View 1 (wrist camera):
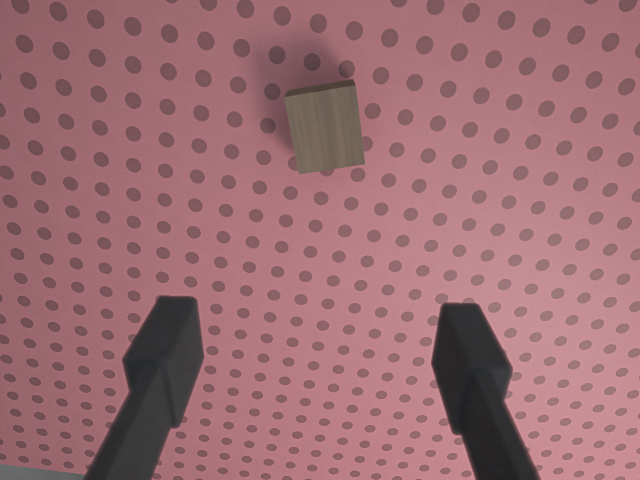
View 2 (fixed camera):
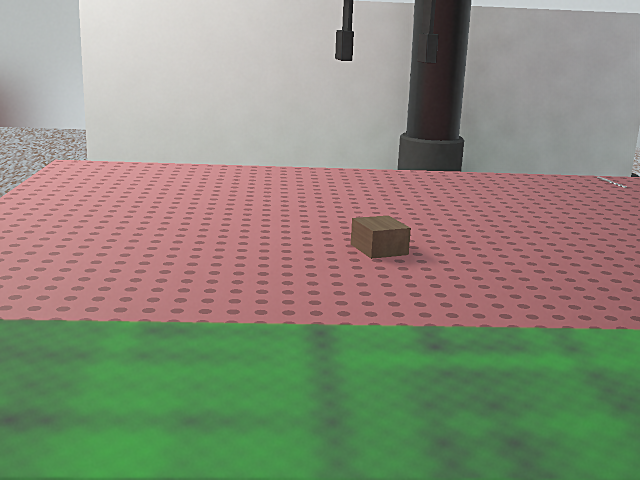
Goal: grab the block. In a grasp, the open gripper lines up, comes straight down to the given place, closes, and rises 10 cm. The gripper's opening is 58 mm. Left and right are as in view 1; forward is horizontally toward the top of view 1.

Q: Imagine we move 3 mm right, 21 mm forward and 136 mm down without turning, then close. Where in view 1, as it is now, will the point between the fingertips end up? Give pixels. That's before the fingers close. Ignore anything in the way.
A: [327, 126]

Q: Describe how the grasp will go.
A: It's held firmly, and lifts cleanly.
